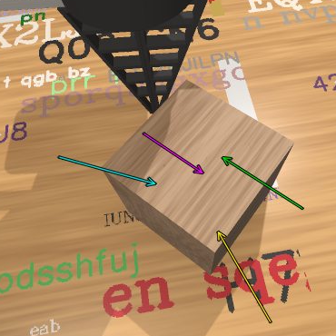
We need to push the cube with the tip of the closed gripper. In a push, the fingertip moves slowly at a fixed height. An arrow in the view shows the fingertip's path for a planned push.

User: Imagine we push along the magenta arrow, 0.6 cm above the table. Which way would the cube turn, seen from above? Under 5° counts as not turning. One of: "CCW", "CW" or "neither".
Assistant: CW
